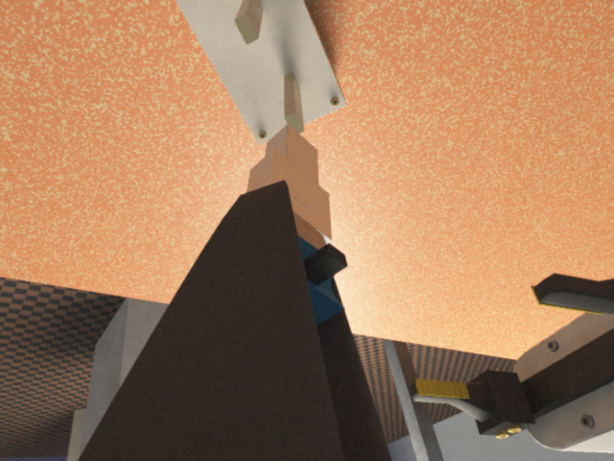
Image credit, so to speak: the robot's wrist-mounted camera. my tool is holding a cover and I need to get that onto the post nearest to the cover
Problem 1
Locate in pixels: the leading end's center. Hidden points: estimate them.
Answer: [292, 146]

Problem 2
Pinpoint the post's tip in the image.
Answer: [294, 124]

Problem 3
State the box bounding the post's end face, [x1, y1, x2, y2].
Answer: [283, 111, 304, 136]

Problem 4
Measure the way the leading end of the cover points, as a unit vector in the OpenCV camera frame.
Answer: [0.00, -0.68, 0.74]

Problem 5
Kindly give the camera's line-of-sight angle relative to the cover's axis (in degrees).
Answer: 32°

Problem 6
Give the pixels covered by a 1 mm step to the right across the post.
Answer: 2.2

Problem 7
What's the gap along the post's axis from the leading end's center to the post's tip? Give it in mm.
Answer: 29.0 mm

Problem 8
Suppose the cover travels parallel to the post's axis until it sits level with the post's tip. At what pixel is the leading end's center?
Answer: [291, 118]

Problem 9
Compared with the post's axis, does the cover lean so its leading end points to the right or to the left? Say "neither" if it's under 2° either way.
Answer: right

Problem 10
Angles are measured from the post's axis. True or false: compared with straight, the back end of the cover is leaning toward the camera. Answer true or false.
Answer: false

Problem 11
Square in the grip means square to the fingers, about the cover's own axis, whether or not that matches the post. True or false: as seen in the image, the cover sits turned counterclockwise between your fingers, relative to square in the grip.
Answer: True

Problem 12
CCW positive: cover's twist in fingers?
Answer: +22°

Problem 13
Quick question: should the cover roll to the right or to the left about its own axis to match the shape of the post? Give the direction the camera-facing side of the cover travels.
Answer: right

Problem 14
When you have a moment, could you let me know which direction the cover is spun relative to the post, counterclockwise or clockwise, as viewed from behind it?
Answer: Counterclockwise

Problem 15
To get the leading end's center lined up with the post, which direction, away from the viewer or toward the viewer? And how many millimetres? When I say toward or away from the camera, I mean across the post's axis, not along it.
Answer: away, 2.8 mm

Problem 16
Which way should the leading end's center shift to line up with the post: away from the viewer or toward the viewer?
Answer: away
